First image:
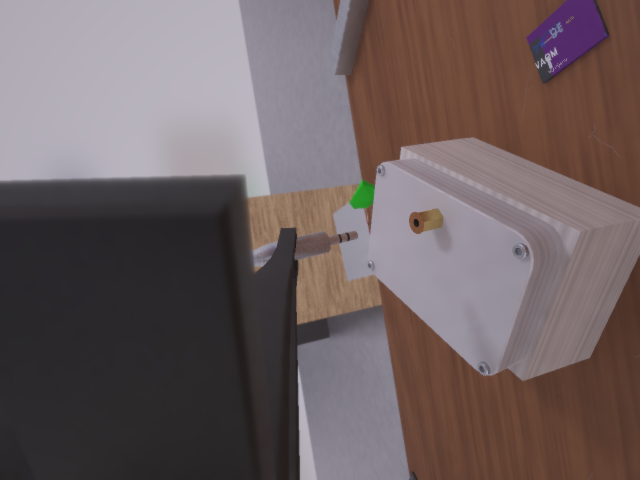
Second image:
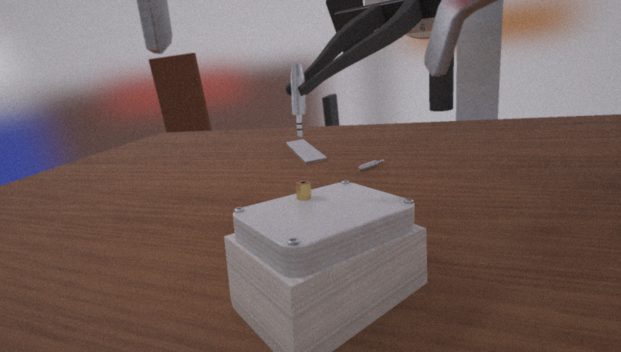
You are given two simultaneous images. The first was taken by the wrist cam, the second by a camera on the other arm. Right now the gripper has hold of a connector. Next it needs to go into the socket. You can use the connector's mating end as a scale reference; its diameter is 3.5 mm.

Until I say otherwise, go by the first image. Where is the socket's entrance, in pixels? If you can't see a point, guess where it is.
(416, 223)
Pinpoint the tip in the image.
(356, 234)
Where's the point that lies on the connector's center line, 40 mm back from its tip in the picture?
(261, 257)
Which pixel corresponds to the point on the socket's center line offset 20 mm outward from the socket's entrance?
(377, 232)
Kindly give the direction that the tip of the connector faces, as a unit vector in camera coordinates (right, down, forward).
[0.89, -0.20, 0.41]
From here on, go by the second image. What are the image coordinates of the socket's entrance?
(303, 182)
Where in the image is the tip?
(300, 136)
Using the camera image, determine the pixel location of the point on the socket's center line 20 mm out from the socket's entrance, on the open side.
(302, 151)
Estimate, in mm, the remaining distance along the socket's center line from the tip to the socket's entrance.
29.6 mm
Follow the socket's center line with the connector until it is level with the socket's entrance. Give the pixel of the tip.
(302, 182)
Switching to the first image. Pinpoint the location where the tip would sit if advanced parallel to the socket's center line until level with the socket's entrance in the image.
(416, 220)
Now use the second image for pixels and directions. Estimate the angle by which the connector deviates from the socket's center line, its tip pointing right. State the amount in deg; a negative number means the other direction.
0
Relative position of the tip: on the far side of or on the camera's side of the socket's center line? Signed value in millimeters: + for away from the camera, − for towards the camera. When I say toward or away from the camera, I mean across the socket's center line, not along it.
0.5
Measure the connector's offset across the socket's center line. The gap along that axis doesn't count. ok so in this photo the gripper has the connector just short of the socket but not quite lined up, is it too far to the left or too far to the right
too far to the left
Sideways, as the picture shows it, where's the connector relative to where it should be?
Too far left
